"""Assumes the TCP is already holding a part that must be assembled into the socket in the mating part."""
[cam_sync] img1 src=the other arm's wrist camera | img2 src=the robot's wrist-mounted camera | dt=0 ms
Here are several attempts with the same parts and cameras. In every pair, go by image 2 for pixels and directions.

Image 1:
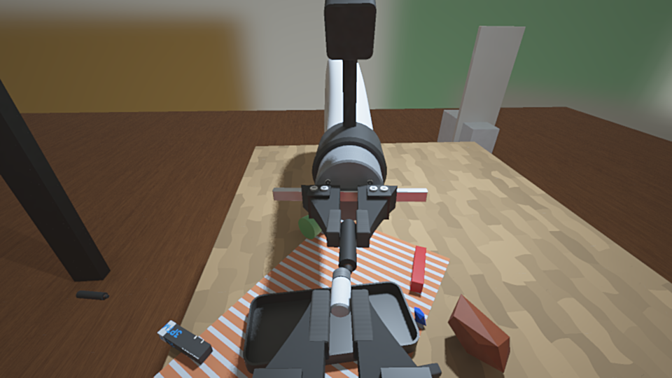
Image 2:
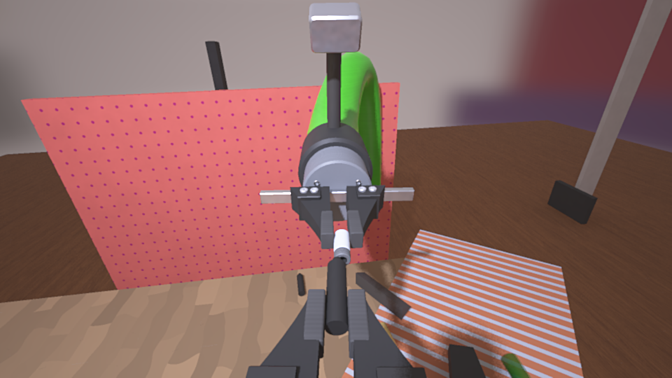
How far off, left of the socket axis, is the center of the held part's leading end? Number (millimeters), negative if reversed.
3.2

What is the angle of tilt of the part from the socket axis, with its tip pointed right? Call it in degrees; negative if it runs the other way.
0

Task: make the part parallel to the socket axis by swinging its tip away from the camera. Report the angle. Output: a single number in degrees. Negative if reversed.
0
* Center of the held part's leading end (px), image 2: [336, 259]

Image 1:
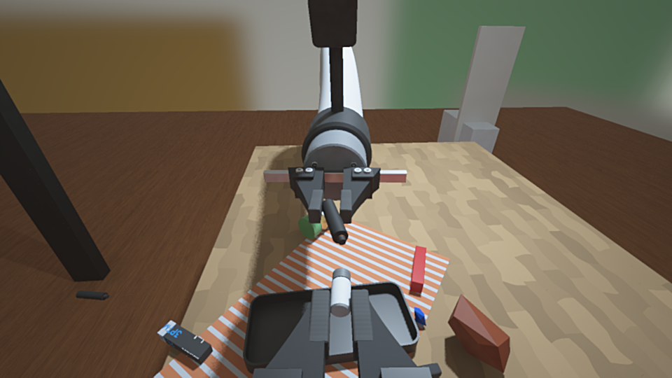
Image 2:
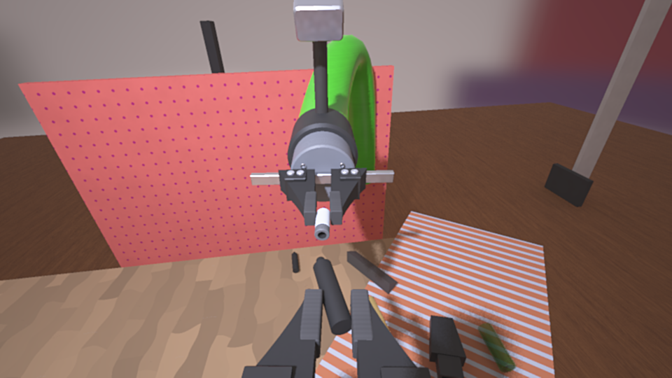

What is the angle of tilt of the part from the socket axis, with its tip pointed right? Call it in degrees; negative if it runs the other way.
-16

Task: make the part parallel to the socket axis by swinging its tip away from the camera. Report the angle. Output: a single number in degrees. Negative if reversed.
-3
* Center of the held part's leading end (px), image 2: [320, 259]

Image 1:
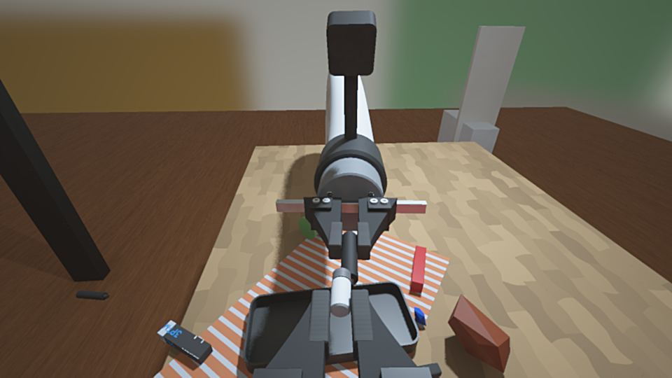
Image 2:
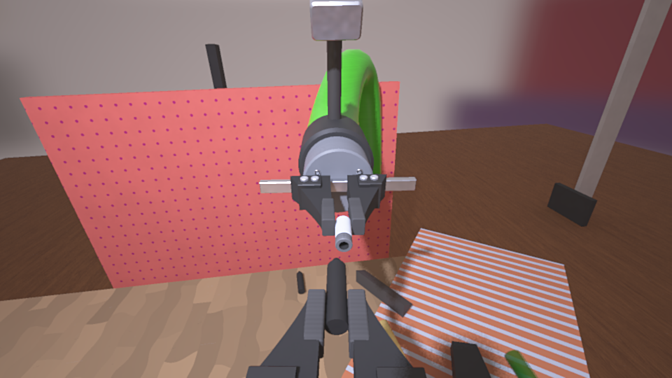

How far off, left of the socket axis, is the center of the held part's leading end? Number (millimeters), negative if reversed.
4.4

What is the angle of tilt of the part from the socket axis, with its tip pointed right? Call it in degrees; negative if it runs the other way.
0

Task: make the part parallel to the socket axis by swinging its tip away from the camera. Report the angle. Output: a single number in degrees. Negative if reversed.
-1
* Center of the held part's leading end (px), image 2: [336, 260]

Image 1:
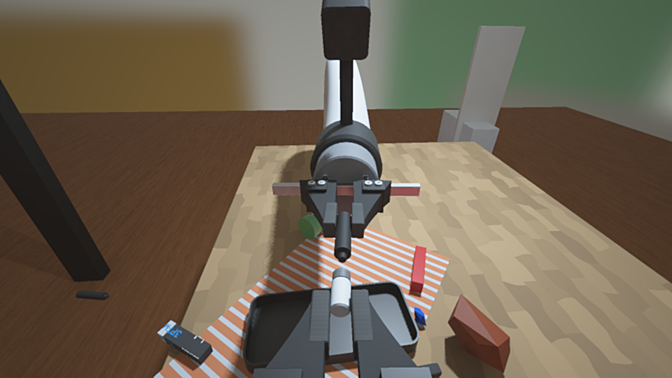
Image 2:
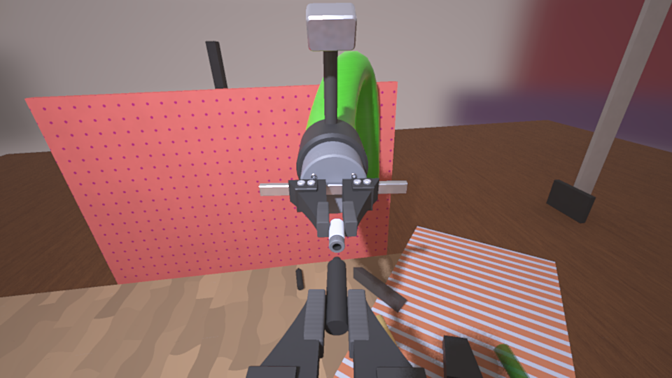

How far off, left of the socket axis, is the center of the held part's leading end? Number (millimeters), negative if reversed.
0.0

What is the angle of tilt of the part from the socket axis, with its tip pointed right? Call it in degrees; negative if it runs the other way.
0

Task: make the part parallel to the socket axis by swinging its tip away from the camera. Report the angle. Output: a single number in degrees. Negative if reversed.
0
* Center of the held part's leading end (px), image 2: [336, 259]

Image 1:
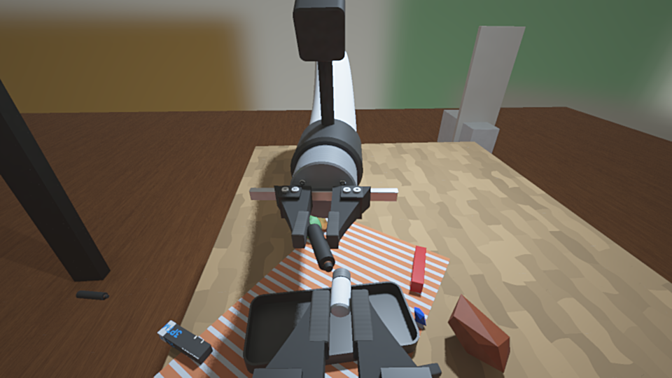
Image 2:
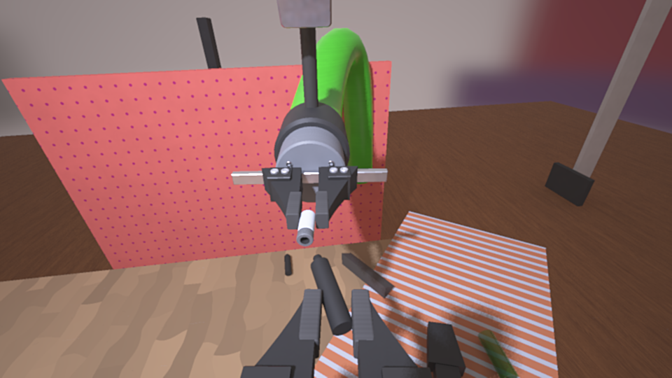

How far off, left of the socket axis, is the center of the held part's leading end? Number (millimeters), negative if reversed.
-8.2

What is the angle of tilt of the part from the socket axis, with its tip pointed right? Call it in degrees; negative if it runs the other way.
-20

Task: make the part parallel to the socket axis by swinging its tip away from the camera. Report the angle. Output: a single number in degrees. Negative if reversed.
1
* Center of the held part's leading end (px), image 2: [317, 257]

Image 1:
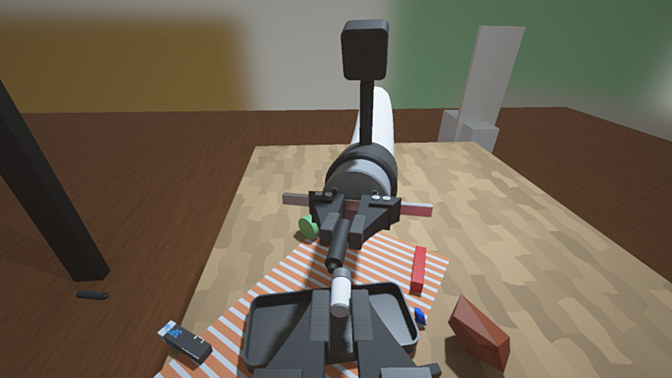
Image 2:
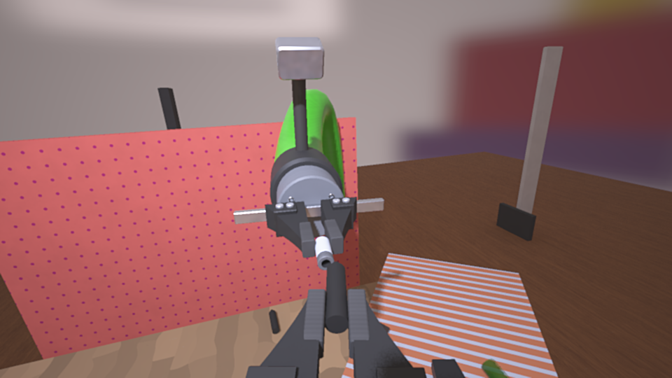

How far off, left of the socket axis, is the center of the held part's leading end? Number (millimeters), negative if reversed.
-5.5

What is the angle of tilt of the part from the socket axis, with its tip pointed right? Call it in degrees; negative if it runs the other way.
8
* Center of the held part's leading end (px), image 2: [335, 264]
